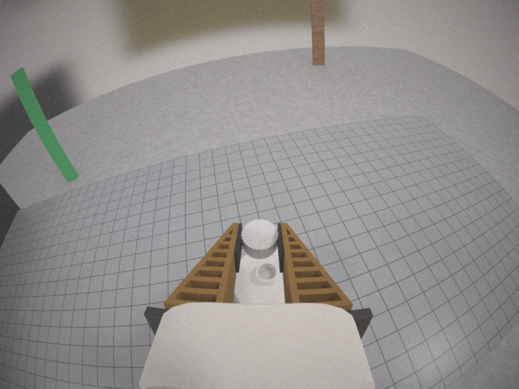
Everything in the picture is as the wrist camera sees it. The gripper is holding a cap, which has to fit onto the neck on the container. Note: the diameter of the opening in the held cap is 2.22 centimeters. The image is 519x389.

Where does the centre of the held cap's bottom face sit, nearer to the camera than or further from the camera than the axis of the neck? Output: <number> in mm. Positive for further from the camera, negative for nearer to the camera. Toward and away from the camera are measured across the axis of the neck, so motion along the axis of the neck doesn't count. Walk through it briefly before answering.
Leading end at (260, 243), neck at (267, 271)
Gap along the axis ≈ 45.9 mm
Pushed straight on, it lands at (265, 270)
Its miss has a component of 1.0 px further from the camera
Scale that way ≈ 0.96 px/mm
Offset = 1.0 / 0.96 = 1.0 mm
=> 1.0
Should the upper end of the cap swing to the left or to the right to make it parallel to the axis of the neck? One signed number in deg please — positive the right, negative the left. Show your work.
Leading end at (260, 243)
10 mm back along its center line: (259, 236)
If it were straight, that would be at (258, 236)
The difference has a component of 1.2 px to the right
At about 1.38 px/mm, that's 1.2 / 1.38 = 0.9 mm
Its upper end leans asin(0.9 / 10) = 5° that way, so its leading end points to the left
=> -5
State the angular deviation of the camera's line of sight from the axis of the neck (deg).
27°
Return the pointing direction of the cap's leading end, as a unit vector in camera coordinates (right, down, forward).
[0.01, 0.69, 0.73]
